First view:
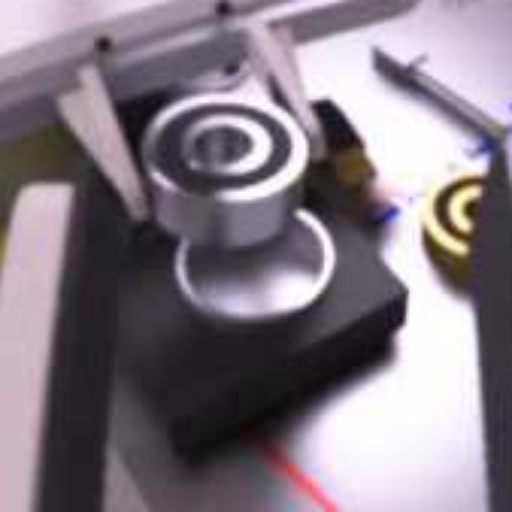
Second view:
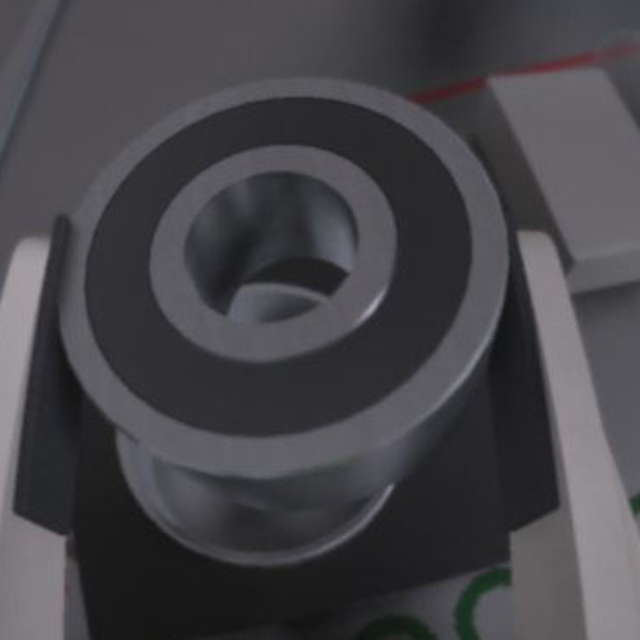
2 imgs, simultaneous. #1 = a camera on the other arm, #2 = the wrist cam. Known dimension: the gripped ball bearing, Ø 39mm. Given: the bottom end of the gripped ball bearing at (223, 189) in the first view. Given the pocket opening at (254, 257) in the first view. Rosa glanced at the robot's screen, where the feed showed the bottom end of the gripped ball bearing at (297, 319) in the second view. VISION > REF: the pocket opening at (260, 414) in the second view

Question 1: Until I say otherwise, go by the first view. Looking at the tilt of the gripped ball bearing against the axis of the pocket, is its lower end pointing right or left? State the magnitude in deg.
Left, 7°

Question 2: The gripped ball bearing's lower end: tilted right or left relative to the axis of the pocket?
Left

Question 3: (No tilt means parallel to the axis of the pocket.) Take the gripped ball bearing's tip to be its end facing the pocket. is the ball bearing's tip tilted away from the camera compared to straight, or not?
no

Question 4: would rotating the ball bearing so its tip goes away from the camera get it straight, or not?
yes

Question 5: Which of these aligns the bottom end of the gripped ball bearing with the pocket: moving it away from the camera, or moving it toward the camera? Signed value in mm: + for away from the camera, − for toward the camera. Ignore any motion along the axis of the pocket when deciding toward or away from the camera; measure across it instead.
2

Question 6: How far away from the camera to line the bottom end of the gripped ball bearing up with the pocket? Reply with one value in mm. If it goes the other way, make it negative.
2
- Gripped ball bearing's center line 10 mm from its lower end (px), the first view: (224, 159)
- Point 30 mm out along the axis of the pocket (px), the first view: (246, 178)
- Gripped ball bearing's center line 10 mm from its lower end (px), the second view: (279, 271)
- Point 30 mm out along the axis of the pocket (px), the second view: (234, 321)
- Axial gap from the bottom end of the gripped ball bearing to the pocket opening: 29 mm
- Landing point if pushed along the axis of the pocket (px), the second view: (304, 410)
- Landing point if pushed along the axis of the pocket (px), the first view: (233, 265)
